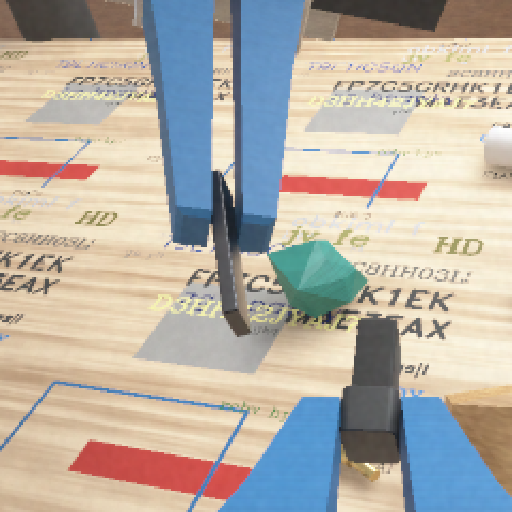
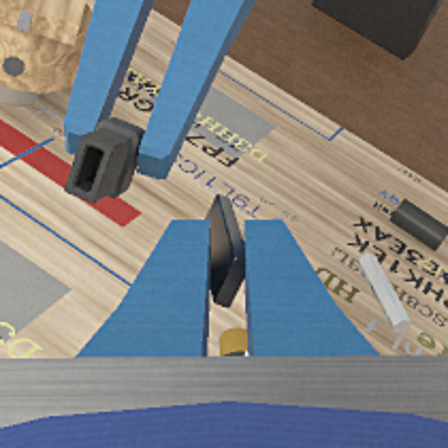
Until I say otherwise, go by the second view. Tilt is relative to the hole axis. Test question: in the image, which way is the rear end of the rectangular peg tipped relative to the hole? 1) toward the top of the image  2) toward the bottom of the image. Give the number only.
2
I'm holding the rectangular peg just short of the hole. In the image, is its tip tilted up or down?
Up
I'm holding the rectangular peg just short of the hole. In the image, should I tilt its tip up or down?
Down
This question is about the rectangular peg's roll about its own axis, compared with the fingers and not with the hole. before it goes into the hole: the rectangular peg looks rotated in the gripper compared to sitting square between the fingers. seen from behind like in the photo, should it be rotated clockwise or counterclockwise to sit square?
counterclockwise
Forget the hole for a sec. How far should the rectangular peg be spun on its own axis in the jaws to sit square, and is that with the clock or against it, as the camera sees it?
26 degrees against the clock
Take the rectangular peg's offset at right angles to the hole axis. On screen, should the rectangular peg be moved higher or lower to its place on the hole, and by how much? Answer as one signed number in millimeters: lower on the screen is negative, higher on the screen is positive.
+9.0 mm
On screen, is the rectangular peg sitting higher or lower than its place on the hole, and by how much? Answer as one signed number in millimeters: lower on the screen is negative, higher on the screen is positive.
-9.0 mm
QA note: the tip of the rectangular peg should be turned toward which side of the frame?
Right
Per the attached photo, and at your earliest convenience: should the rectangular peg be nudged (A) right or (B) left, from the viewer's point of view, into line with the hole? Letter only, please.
B
